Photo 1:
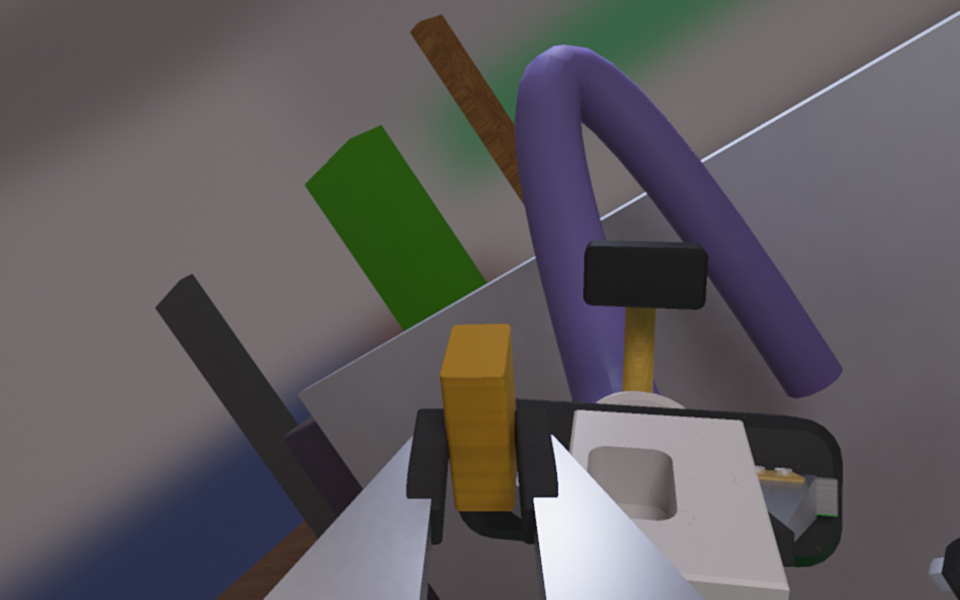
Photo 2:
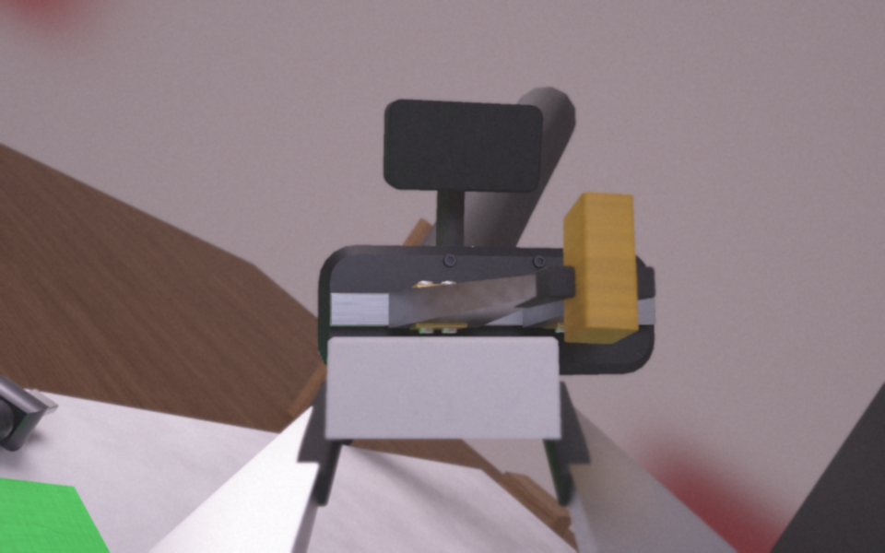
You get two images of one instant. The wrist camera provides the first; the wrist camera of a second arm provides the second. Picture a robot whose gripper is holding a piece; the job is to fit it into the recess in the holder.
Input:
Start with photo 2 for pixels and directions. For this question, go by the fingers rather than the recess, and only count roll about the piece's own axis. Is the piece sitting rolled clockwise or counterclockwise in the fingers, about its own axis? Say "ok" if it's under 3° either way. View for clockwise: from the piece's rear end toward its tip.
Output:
Clockwise
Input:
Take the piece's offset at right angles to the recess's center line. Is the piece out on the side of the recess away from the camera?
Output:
Yes
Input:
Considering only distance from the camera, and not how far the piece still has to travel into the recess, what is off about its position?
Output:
It is too far from the camera
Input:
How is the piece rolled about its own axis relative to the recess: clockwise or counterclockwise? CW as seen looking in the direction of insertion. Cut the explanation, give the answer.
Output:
Counterclockwise
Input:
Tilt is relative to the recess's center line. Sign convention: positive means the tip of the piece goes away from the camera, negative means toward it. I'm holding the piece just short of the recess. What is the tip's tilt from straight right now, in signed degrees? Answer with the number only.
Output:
-6
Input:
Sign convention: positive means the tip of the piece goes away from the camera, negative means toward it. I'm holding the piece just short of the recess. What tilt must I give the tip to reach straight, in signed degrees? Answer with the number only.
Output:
6
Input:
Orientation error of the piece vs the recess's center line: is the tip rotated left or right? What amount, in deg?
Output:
Left, 1°
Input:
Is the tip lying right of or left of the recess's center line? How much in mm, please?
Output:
Right, 28.0 mm
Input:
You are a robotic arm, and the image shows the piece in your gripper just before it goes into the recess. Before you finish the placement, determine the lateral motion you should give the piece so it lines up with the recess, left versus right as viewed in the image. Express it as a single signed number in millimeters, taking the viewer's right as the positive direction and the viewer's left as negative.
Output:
-28.0 mm
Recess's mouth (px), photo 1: (630, 480)
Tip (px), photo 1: (488, 478)
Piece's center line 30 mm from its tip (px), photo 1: (477, 354)
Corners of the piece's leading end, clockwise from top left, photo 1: (465, 449), (519, 449), (514, 511), (454, 511)
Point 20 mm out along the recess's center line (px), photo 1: (634, 395)
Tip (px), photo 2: (599, 336)
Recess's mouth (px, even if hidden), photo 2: (473, 345)
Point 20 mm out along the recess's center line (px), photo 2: (472, 255)
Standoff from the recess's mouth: 2.6 mm
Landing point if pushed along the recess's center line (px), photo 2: (600, 347)
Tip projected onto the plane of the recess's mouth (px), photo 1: (488, 489)
